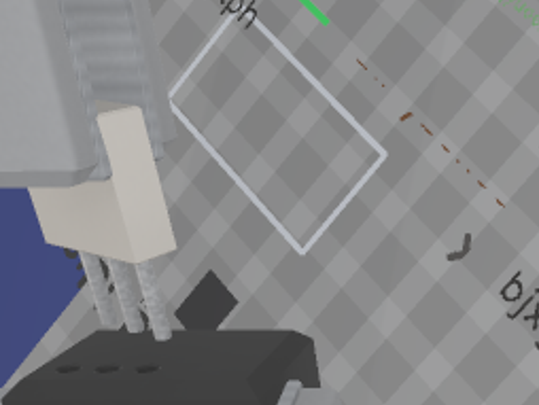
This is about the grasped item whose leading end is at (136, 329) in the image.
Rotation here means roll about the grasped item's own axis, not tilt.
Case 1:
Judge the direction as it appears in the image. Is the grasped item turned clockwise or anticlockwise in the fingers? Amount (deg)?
26 deg clockwise
